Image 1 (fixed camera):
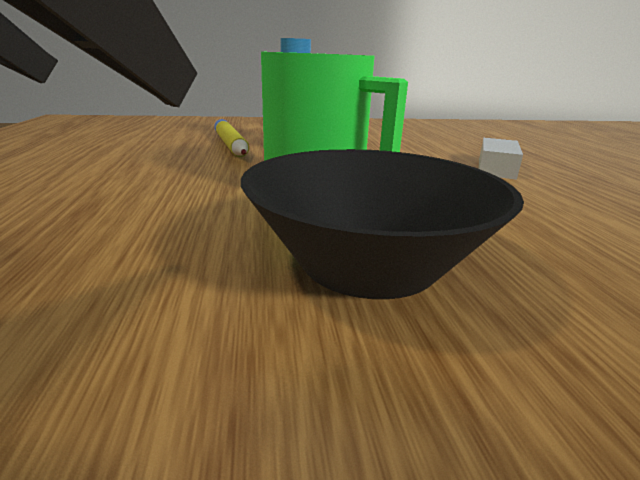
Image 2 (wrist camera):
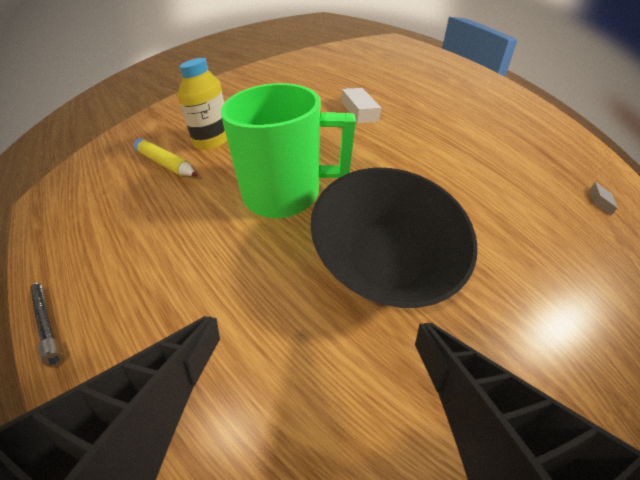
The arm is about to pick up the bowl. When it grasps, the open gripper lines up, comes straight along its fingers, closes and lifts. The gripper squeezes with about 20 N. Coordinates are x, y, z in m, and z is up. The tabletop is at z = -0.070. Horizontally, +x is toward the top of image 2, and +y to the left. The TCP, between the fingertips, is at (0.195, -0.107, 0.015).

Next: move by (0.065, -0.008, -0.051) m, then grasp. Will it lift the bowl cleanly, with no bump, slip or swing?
No.

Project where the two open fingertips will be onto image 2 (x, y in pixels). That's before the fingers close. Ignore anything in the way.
(269, 257) and (388, 260)

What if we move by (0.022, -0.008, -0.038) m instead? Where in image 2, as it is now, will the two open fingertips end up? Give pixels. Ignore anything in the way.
(260, 312) and (403, 315)

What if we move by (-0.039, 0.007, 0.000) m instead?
(191, 419) and (406, 431)
